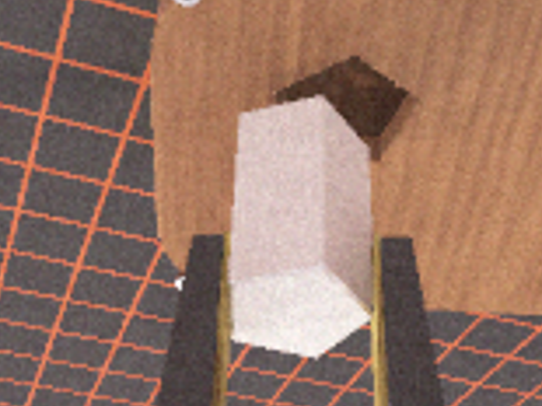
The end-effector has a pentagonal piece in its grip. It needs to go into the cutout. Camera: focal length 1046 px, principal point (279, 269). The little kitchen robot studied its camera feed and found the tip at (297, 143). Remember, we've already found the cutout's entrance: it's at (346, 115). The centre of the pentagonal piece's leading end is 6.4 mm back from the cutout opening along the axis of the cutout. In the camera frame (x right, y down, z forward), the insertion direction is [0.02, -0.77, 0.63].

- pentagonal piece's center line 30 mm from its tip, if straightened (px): (295, 303)
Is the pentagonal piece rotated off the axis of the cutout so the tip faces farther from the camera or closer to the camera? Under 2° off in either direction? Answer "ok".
ok
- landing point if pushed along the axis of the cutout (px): (298, 114)
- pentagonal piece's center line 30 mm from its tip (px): (295, 303)
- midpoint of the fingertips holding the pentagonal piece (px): (301, 251)
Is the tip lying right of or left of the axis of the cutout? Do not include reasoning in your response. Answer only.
left
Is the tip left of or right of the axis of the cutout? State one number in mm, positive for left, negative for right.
+7.4
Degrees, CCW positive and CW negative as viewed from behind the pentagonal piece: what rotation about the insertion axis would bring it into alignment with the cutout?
15°
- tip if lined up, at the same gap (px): (347, 144)
